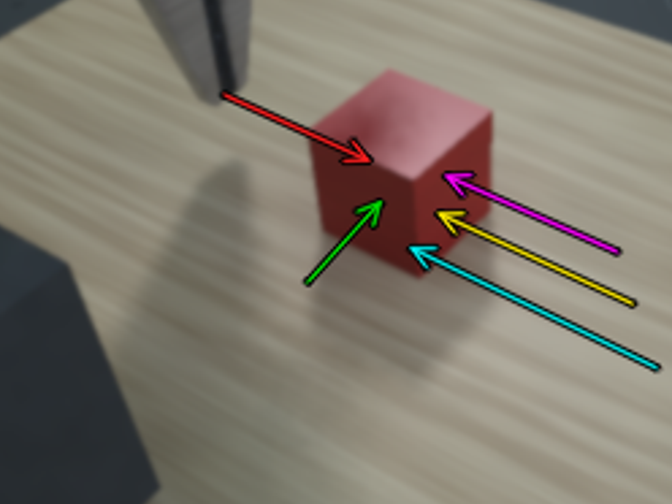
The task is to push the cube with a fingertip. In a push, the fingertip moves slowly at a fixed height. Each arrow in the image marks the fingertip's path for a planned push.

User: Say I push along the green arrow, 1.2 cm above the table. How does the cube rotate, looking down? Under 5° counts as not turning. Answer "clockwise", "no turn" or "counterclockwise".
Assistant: no turn
